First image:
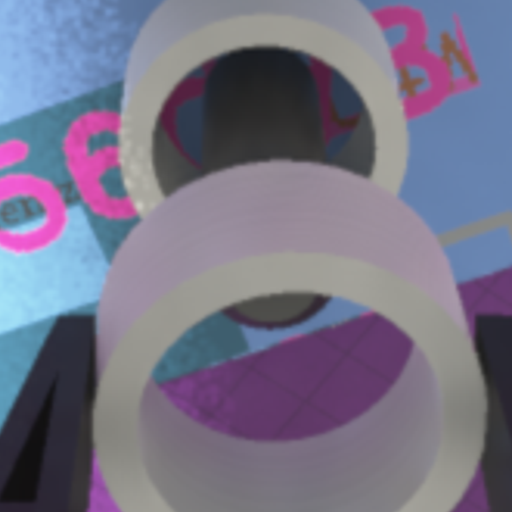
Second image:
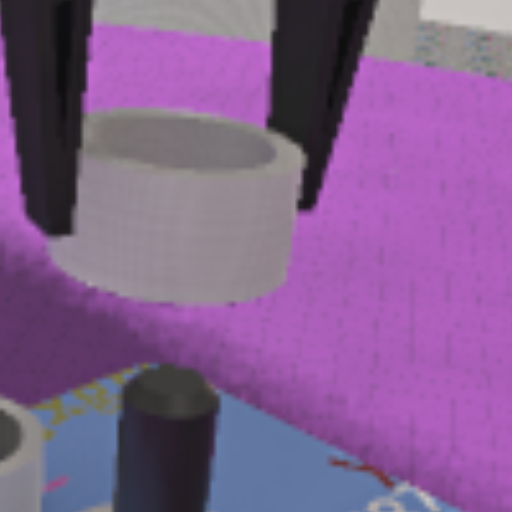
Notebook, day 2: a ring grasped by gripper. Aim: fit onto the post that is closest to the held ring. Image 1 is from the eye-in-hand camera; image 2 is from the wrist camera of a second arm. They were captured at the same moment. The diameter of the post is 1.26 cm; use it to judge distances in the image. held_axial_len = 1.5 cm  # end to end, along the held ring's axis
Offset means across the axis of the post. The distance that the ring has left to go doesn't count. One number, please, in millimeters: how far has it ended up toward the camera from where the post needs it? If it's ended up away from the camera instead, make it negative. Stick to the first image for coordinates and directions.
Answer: +4.1 mm
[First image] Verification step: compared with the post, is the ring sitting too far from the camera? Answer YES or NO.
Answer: NO
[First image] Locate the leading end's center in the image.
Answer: (278, 323)
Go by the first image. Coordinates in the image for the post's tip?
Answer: (271, 280)
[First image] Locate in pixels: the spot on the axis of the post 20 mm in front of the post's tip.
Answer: (278, 401)
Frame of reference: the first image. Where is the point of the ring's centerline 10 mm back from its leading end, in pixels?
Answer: (286, 389)
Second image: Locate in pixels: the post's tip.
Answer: (172, 379)
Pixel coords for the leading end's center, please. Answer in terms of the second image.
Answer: (167, 259)
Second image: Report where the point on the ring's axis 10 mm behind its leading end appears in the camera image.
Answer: (176, 182)
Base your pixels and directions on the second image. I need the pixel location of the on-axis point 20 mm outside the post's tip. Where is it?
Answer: (186, 230)
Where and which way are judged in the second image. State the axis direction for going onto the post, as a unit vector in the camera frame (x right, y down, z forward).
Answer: [-0.08, 0.82, 0.57]
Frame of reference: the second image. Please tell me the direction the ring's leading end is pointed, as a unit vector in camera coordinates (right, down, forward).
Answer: [-0.10, 0.83, 0.55]
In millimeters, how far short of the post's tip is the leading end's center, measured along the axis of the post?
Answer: 14.7 mm
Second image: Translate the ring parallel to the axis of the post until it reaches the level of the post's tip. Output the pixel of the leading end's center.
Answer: (158, 365)
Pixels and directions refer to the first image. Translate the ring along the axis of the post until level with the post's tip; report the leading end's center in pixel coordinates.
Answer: (272, 239)
